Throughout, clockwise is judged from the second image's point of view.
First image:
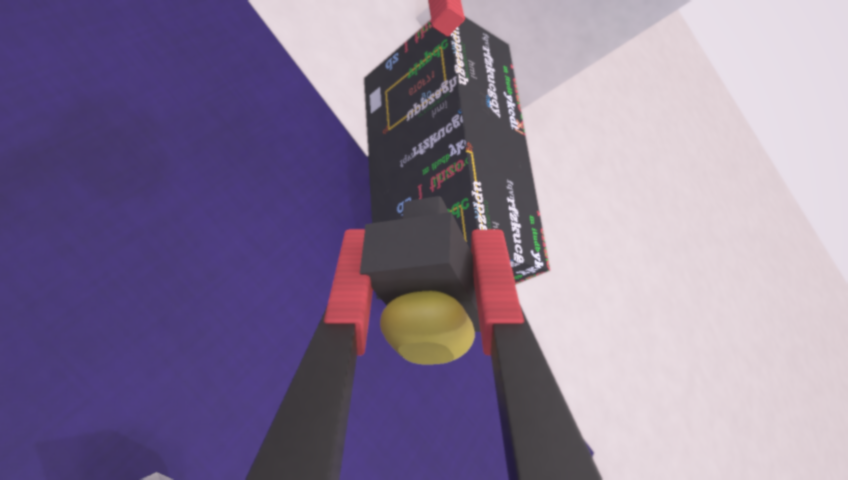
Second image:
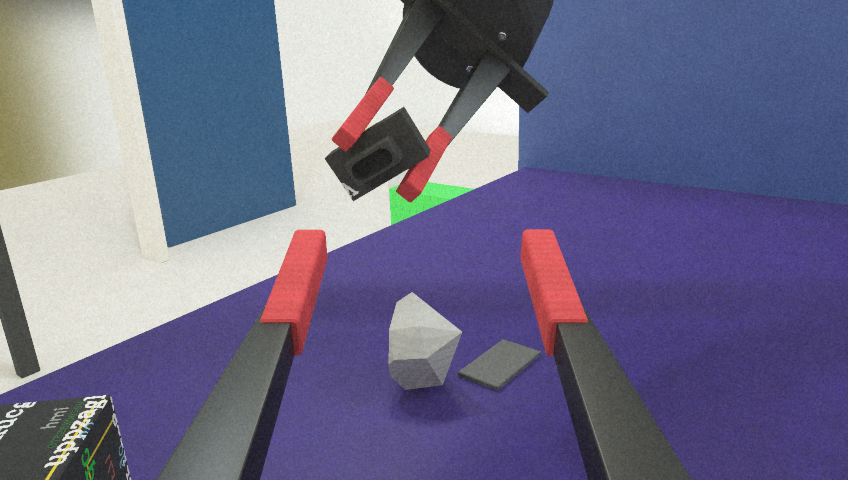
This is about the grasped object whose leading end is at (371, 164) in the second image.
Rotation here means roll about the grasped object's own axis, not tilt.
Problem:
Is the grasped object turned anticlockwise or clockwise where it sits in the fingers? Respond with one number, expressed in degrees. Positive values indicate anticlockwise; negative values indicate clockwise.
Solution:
-18.4
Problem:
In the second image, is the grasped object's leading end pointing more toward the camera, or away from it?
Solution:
toward
